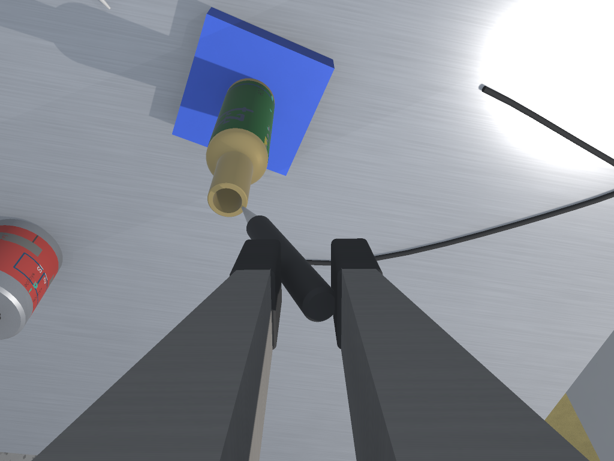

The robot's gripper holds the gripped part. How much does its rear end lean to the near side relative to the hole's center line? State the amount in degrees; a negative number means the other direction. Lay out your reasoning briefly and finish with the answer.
Tip at (243, 208)
50 mm back along its center line: (275, 248)
If it were straight, that would be at (228, 292)
The difference has a component of 43.0 px to the near side
At about 2.44 px/mm, that's 43.0 / 2.44 = 17.6 mm
Its rear end leans asin(17.6 / 50) = 21° that way, so its tip points to the far side
Answer: +21
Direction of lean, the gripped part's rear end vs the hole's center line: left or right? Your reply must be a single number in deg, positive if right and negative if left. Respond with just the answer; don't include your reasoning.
+13
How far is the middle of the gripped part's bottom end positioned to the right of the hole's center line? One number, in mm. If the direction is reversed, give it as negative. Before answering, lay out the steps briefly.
Tip at (243, 208), hole at (227, 200)
Gap along the axis ≈ 0.4 mm
Pushed straight in, it lands at (243, 207)
Its miss has a component of 16.9 px right
Scale that way ≈ 2.52 px/mm
Offset = 16.9 / 2.52 = 6.7 mm
Answer: +6.7
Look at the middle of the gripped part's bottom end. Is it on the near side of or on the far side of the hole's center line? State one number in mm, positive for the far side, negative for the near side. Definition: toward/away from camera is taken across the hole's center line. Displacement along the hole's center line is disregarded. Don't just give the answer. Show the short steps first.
Tip at (243, 208), hole at (227, 200)
Gap along the axis ≈ 0.4 mm
Pushed straight in, it lands at (243, 207)
Its miss has a component of 3.3 px to the far side
Scale that way ≈ 2.09 px/mm
Offset = 3.3 / 2.09 = 1.6 mm
Answer: +1.6
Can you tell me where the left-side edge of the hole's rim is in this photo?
(212, 197)
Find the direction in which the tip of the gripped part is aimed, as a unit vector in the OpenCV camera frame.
[-0.32, -0.29, 0.90]
